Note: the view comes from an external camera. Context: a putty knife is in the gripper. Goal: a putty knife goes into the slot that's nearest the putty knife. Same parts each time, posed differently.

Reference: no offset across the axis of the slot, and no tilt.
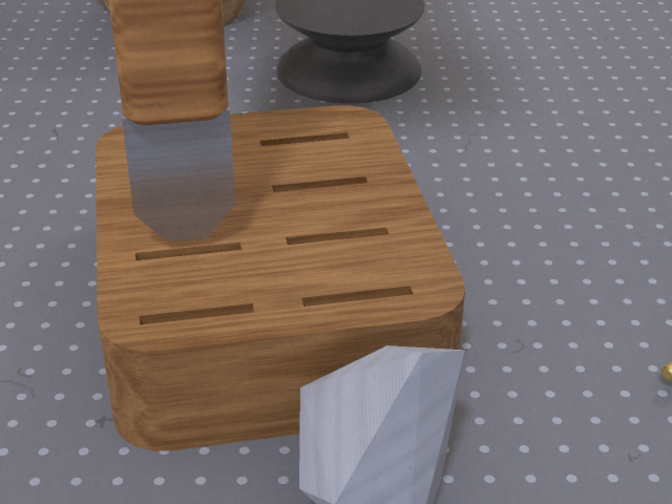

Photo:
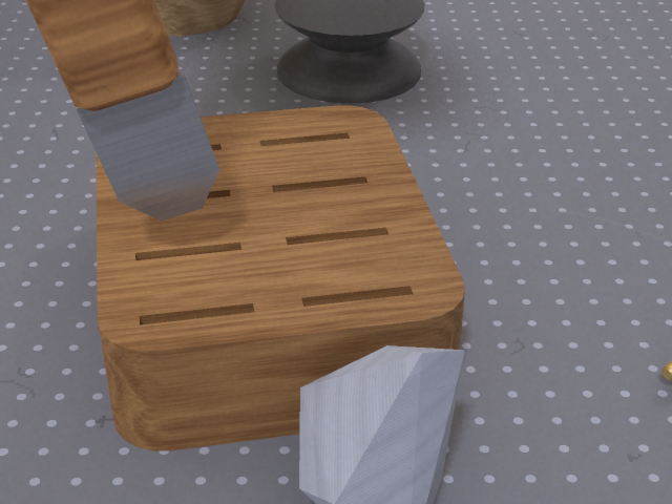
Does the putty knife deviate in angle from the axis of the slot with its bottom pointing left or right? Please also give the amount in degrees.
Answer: Right, 14°
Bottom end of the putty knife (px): (181,213)
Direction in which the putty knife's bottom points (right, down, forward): [0.24, 0.75, 0.62]
